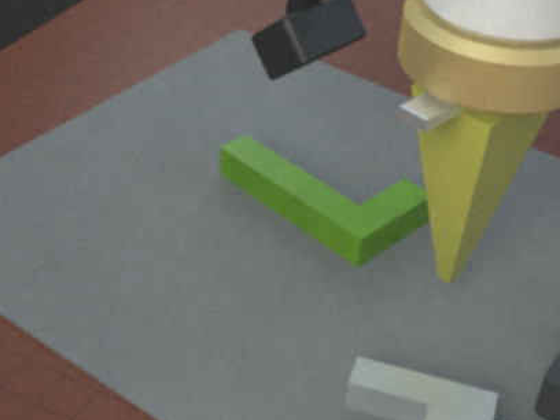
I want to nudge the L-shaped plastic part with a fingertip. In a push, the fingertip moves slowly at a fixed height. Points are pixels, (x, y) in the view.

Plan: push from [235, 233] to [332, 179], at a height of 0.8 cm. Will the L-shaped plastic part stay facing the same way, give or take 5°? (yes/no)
no
